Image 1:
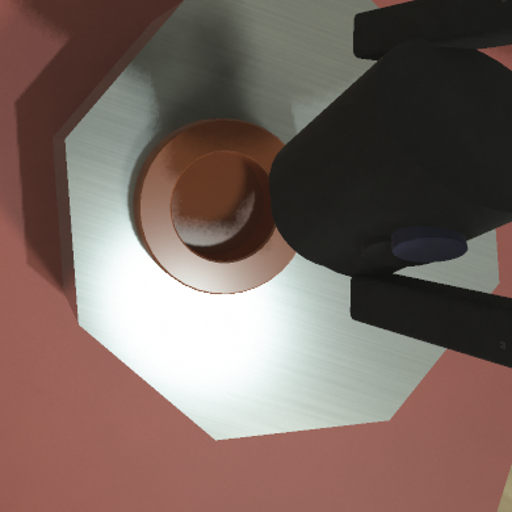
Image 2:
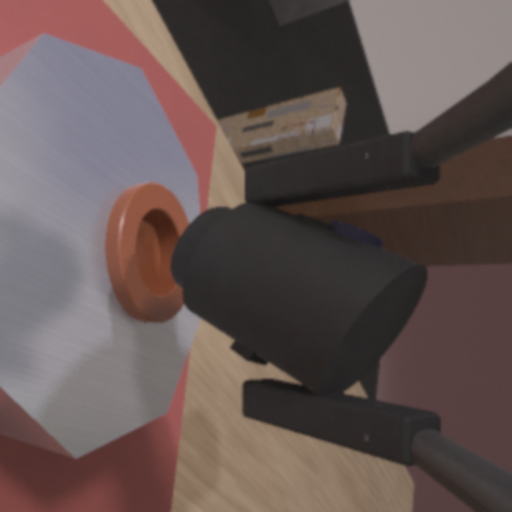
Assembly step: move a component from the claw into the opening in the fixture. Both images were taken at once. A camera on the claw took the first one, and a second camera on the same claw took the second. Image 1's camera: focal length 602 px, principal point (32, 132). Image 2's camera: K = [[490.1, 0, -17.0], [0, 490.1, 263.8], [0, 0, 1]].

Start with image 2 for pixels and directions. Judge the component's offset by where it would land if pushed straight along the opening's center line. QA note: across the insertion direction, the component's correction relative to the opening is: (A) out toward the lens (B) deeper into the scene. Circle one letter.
B
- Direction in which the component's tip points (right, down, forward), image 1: [-0.16, 0.49, 0.86]
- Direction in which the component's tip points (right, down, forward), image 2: [-0.49, -0.45, 0.74]
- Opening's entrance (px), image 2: (160, 252)
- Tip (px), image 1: (320, 216)
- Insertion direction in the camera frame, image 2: [-0.65, 0.05, 0.76]
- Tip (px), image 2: (201, 246)
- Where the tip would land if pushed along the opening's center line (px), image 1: (277, 205)

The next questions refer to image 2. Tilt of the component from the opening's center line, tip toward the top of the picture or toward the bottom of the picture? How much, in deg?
29.1° up
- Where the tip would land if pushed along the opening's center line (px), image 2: (136, 251)
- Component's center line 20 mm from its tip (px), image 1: (402, 163)
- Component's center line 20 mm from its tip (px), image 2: (297, 295)
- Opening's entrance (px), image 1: (225, 206)
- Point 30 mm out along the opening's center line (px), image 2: (304, 242)

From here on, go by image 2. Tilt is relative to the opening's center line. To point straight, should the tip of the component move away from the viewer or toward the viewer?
toward

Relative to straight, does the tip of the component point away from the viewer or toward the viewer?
away
